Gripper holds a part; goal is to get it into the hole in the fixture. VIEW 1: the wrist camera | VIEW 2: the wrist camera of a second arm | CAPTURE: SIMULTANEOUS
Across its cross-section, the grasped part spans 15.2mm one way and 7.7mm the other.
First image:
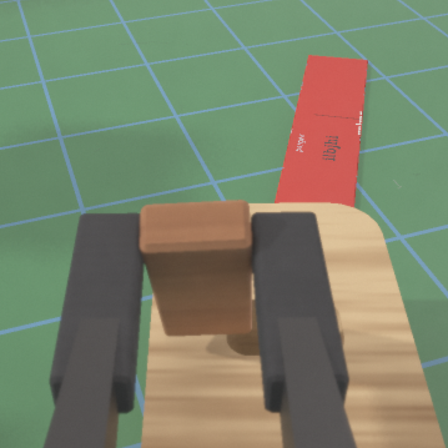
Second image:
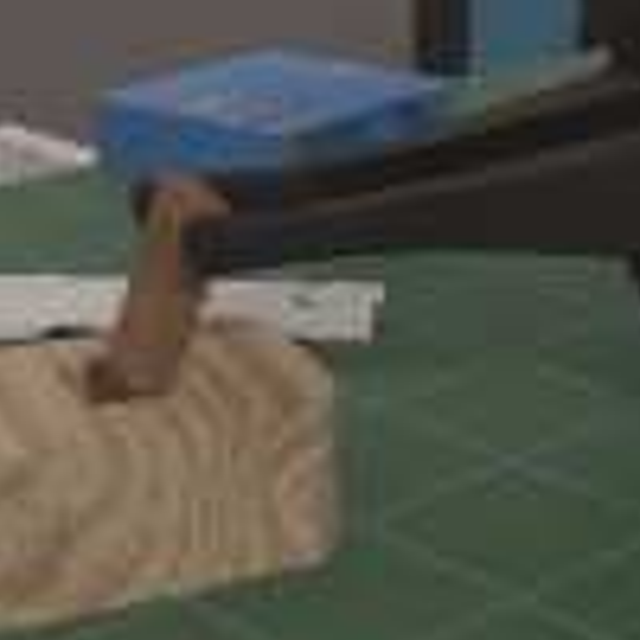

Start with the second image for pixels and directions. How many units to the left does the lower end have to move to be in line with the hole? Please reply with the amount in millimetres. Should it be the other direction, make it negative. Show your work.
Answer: Lower end at (137, 378), hole at (103, 380)
Gap along the axis ≈ 5.0 mm
Pushed straight in, it lands at (139, 406)
Its miss has a component of 34.1 px to the right
Scale that way ≈ 6.0 px/mm
Offset = 34.1 / 6.0 = 5.7 mm
=> +5.7

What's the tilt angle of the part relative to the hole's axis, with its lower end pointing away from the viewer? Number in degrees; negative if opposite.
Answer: -3

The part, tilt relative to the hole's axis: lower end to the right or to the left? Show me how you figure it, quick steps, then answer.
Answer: Lower end at (137, 378)
30 mm back along its center line: (191, 207)
If it were straight, that would be at (125, 201)
The difference has a component of 64.9 px to the right
At about 6.34 px/mm, that's 64.9 / 6.34 = 10.2 mm
Its top leans asin(10.2 / 30) = 20° that way, so its lower end points to the left
=> left

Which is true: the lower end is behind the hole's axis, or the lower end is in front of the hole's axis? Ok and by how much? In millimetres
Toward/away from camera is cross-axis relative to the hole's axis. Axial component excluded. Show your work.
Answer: The second image: lower end at (137, 378), hole at (103, 380)
The first image: lower end at (207, 316), hole at (283, 326)
Let g be the gap along the axis, d the offset away from the second image's camera, and s the offset to the right in the second image
s ≈ 5.7 mm
In the second image it looks 0.0 mm out along the axis: 0.93 g + 0.37 d = 0.0
In the first image it looks -13.4 mm across the axis (right is positive): 0.99 d - 0.12 s = -13.4
Solving: g = 5.1 mm, d = -12.8 mm
=> in front, 12.8 mm
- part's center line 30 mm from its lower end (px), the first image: (196, 233)
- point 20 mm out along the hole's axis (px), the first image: (291, 244)
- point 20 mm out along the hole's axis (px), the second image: (95, 269)
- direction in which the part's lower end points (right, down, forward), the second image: [-0.32, 0.90, 0.29]
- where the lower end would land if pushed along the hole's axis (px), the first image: (207, 335)

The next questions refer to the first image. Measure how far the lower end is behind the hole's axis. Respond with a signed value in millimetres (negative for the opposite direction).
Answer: -3.0
